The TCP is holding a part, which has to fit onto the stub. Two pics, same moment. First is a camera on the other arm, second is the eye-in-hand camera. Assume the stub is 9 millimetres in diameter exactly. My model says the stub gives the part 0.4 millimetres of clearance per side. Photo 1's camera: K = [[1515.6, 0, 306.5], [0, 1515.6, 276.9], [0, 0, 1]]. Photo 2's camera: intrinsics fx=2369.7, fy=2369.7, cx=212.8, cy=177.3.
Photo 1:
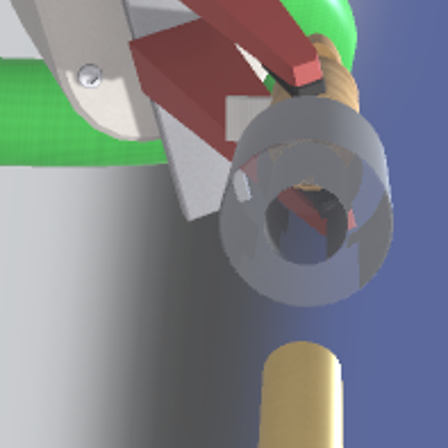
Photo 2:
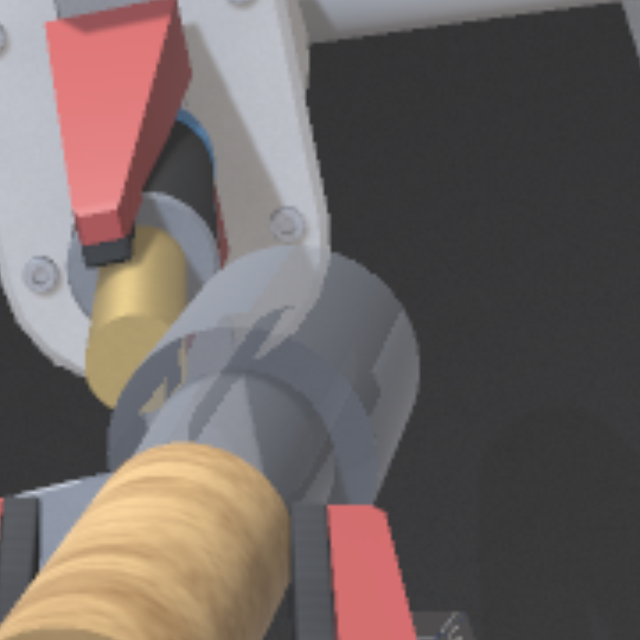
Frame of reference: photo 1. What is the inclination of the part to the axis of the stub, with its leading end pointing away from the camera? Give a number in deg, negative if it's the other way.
-13
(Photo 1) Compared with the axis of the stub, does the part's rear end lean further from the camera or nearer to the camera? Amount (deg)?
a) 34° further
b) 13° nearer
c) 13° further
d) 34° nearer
c
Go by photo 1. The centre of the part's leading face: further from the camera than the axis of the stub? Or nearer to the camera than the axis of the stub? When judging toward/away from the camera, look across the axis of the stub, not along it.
Nearer
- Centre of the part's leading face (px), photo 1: x=305, y=225
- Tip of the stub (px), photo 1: x=302, y=374
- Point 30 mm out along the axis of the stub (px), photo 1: x=305, y=243
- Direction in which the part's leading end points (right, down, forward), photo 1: [-0.02, 0.31, -0.95]
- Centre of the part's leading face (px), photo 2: x=299, y=362
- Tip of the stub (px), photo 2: x=136, y=364
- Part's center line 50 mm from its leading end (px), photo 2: x=162, y=591
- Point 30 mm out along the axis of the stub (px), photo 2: x=128, y=471
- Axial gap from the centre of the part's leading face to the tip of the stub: 1.0 cm
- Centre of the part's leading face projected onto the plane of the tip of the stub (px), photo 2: x=293, y=332
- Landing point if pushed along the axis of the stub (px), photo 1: x=304, y=268
